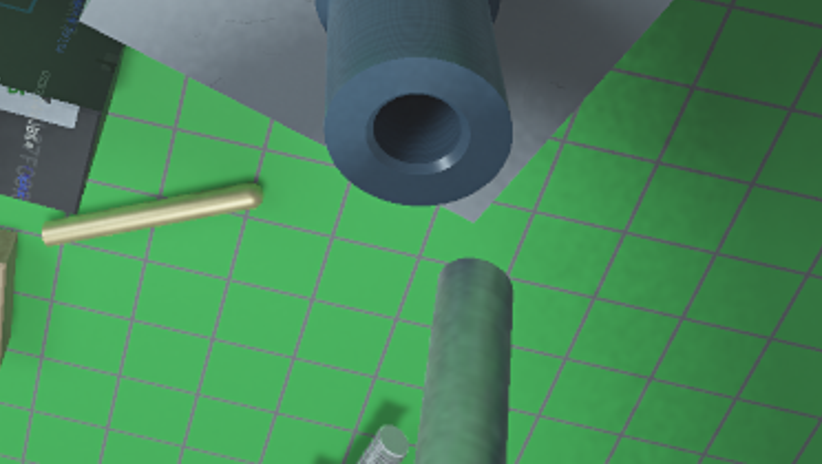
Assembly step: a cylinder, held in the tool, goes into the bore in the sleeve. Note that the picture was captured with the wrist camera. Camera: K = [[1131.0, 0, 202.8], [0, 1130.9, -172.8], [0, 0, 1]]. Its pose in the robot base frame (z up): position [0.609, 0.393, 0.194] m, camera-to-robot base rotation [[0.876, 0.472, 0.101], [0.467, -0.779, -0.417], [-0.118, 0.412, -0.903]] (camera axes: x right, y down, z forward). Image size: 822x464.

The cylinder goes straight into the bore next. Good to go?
Not yet. Tilt the cylinder's back end 8° right and 5° away from the camera, pivoting on its tip. Move the cylinder 5 mm left and 13 mm towards the camera. Then slide it straight in.
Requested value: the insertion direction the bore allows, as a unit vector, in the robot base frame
[0.00, 0.00, -1.00]
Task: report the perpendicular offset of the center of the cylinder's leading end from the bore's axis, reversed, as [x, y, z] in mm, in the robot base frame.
[-11.6, 7.3, 0.0]
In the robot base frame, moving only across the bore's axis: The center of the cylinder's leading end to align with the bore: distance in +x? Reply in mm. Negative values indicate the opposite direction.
-12
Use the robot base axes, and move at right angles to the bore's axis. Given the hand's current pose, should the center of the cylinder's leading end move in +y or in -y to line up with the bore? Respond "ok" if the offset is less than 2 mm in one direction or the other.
+y
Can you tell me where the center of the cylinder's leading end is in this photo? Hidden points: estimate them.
(475, 281)
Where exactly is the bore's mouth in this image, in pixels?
(417, 134)
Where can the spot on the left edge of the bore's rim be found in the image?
(373, 136)
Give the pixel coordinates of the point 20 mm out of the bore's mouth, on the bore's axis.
(428, 266)
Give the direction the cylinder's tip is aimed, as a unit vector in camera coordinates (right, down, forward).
[0.28, -0.34, 0.90]
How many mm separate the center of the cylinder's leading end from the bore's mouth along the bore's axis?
10 mm
